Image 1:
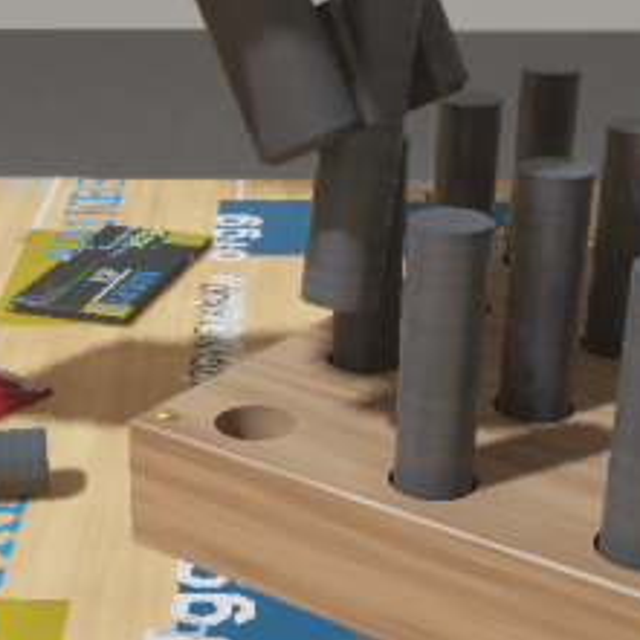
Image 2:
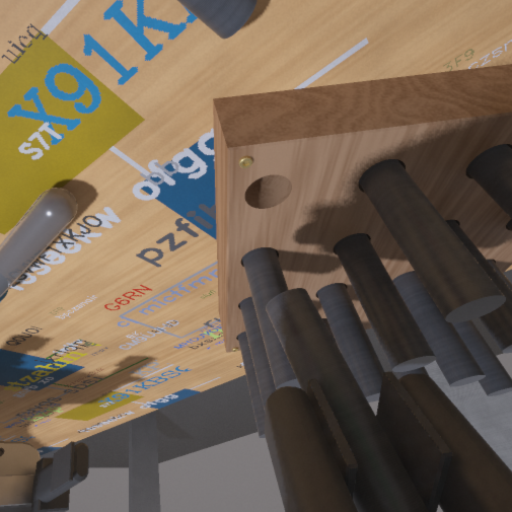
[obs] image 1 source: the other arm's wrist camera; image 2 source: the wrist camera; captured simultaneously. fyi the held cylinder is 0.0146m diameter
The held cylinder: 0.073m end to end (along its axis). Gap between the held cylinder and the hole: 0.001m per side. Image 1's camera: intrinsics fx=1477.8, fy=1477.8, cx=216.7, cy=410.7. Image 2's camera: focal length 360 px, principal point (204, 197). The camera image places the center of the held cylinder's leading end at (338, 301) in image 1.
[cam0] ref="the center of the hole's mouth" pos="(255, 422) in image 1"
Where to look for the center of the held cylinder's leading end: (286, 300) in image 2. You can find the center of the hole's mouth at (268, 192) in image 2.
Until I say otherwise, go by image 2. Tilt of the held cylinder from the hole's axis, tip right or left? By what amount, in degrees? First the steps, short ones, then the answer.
Tip at (286, 300)
50 mm back along its center line: (380, 489)
If it were straight, that would be at (351, 499)
The difference has a component of 31.3 px right
At about 4.4 px/mm, that's 31.3 / 4.4 = 7.1 mm
Its rear end leans asin(7.1 / 50) = 8° that way, so its tip points left
Answer: 8° left

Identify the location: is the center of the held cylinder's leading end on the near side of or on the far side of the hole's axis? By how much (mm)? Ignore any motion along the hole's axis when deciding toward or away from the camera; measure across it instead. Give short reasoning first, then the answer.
Image 2: tip at (286, 300), hole at (268, 192)
Image 1: tip at (338, 301), hole at (255, 422)
Let g be the gap along the axis, d the offset away from image 2's camera, and s the offset to the right in image 2
s ≈ -6.1 mm
In image 2 it looks 34.9 mm out along the axis: 0.76 g + 0.65 d + 0.02 s = 34.9
In image 1 it looks 15.2 mm across the axis (right is positive): 0.94 d + 0.33 s = 15.2
Solving: g = 30.4 mm, d = 18.3 mm
Answer: 18.3 mm to the far side

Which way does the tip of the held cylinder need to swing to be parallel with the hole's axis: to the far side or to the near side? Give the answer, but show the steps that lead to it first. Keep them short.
If it were straight, the held cylinder would be seen about 66° from end-on
It's seen about 69° from end-on
Its rear end leans 69 - 66 = 3° to the far side, so its tip points to the near side
Answer: far side

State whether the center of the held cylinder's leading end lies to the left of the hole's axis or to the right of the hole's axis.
left
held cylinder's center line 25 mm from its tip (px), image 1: (356, 165)
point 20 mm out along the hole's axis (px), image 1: (256, 329)
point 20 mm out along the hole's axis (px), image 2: (285, 239)
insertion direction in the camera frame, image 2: [-0.15, -0.72, 0.68]
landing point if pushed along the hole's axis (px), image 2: (262, 227)
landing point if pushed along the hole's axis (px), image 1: (333, 449)
